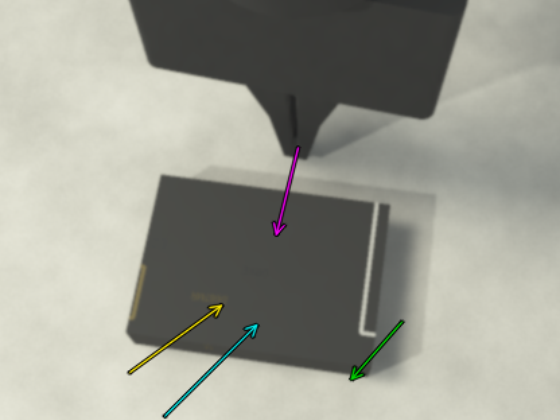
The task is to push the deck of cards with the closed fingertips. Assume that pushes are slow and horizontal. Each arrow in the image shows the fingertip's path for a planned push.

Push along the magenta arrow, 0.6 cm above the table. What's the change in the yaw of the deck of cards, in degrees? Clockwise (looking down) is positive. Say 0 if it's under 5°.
0
